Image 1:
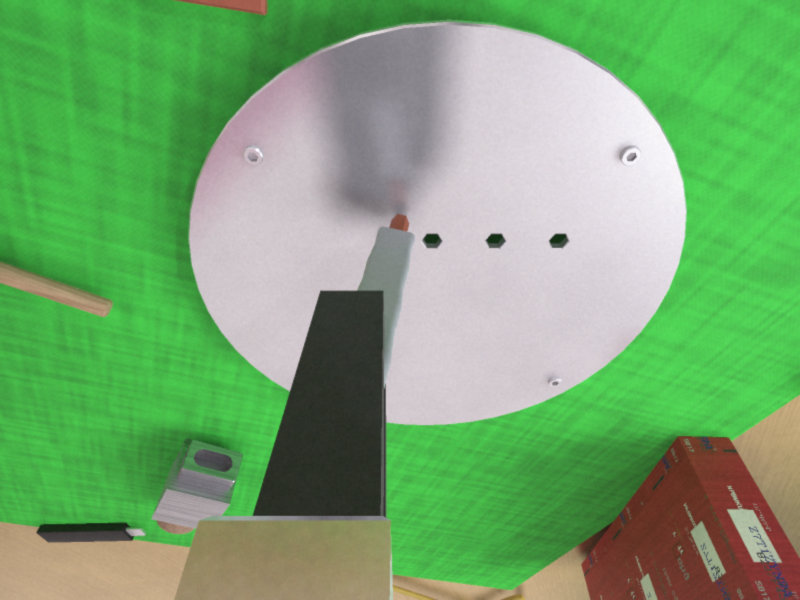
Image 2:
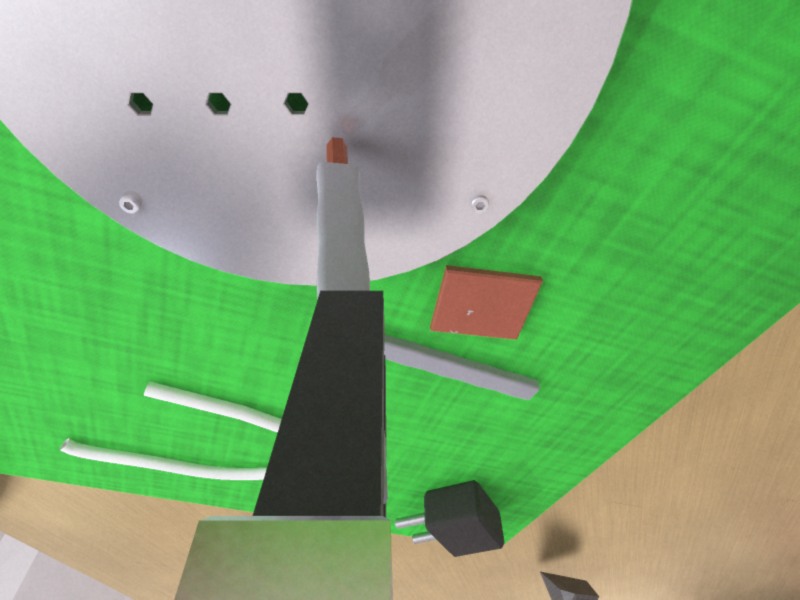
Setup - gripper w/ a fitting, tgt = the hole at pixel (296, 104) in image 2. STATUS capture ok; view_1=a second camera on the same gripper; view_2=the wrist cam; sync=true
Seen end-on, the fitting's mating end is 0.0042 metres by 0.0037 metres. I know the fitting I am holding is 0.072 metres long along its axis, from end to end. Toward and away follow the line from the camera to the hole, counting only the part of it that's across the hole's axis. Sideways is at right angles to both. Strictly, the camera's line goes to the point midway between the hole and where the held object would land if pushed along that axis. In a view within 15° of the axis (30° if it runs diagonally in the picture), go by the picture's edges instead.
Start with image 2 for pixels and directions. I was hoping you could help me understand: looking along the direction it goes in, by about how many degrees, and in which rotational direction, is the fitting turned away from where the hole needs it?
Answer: 10° clockwise

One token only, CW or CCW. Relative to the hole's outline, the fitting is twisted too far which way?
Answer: CW

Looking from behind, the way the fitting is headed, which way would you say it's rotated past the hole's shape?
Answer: Clockwise.

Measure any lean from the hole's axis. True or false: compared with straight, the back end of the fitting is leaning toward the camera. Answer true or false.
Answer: false

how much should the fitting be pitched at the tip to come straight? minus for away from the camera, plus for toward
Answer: -6°

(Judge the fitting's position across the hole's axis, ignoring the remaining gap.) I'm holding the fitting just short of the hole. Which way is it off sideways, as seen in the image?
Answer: Right.

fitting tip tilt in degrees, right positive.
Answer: -10

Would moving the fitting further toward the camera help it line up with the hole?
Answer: Yes
